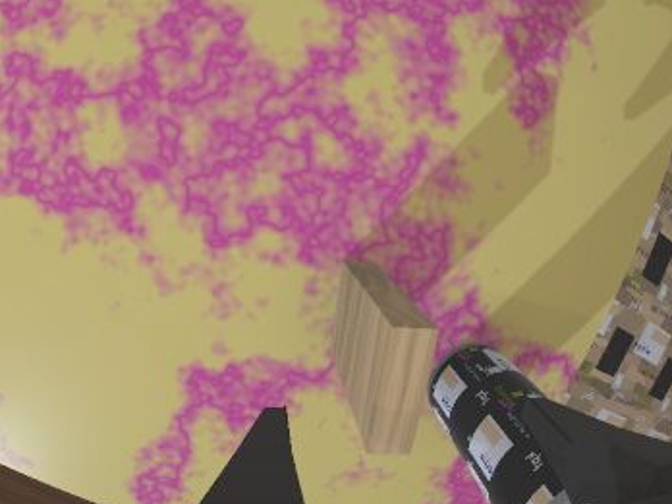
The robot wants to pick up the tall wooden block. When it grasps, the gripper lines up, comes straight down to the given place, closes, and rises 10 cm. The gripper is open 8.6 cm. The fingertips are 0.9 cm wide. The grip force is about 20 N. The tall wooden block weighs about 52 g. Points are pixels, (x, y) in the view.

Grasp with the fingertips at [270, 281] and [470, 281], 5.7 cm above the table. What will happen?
It's held firmly, and lifts cleanly.
